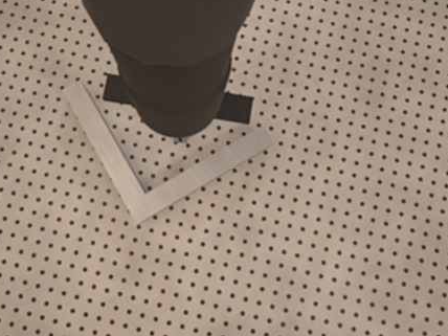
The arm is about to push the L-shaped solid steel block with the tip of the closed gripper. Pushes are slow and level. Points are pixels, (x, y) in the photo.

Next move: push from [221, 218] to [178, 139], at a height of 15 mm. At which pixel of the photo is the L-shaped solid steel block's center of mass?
[156, 160]

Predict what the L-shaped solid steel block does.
It slides, and turns counterclockwise by about 25° (seen from above).
